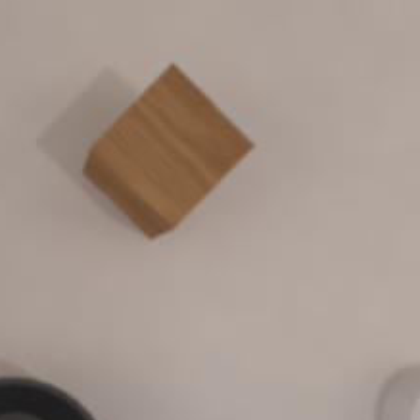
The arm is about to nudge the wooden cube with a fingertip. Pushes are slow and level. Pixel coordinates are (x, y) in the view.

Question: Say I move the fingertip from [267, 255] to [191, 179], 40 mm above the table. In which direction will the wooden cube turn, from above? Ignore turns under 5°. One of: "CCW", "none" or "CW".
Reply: none
